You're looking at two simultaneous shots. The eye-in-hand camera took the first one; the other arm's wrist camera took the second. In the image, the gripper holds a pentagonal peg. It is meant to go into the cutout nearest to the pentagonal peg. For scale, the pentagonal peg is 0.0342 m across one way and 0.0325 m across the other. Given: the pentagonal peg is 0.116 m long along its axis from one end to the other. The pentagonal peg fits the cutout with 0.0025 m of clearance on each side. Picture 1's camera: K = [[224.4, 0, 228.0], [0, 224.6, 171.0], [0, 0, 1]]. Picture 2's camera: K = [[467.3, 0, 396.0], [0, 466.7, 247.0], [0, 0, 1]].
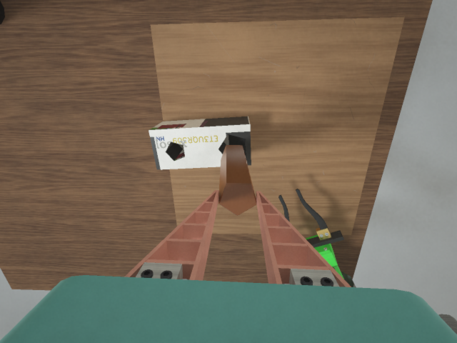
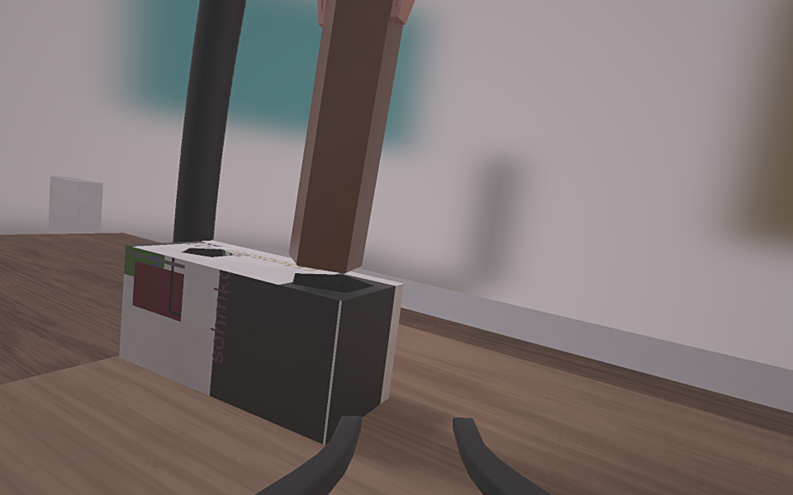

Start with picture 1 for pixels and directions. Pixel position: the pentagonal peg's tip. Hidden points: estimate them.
(233, 155)

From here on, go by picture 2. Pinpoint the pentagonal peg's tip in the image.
(324, 264)

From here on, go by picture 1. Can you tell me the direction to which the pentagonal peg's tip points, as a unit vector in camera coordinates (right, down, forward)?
[-0.01, -0.39, 0.92]

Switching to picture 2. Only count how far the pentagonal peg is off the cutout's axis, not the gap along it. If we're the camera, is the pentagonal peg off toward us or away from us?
toward us

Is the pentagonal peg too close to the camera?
Yes.

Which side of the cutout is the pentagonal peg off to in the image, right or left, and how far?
Left, 3.8 mm

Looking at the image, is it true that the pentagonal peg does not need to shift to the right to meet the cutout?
No

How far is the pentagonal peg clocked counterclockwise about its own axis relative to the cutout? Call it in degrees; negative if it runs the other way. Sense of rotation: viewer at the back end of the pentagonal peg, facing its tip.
12

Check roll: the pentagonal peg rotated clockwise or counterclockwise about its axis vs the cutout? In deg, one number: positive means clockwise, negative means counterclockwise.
-12

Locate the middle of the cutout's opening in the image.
(330, 281)

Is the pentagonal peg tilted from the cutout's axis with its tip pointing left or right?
Left

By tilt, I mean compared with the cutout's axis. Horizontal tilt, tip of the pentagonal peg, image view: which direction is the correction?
Right

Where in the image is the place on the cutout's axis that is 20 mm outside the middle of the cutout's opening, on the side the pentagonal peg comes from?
(335, 239)

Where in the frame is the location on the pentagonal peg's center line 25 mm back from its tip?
(332, 209)

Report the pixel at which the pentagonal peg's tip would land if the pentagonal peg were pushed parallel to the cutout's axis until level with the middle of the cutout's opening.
(321, 283)

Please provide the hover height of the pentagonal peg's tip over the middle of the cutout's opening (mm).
9.0

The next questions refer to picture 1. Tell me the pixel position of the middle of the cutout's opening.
(233, 148)

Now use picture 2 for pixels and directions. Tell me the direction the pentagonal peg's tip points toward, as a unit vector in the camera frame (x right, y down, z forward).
[-0.18, 0.97, 0.14]

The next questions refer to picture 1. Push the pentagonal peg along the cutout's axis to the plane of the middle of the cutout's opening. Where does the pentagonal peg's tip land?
(233, 153)
